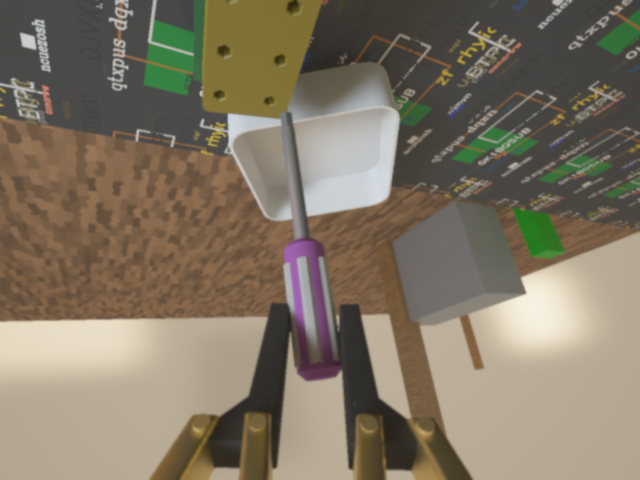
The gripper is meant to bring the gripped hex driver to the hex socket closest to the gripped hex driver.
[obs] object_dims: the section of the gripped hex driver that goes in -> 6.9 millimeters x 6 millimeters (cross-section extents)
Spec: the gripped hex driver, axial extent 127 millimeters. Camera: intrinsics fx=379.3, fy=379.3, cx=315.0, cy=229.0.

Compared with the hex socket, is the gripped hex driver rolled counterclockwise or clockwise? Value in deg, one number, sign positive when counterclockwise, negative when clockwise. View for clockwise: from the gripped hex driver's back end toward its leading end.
17
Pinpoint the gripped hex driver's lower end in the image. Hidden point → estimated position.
(286, 115)
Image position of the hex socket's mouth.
(280, 60)
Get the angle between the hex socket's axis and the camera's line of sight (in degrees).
41 degrees
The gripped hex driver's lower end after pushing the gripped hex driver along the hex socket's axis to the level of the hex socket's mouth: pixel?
(279, 62)
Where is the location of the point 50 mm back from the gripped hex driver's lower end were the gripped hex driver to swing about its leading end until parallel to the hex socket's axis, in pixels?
(296, 199)
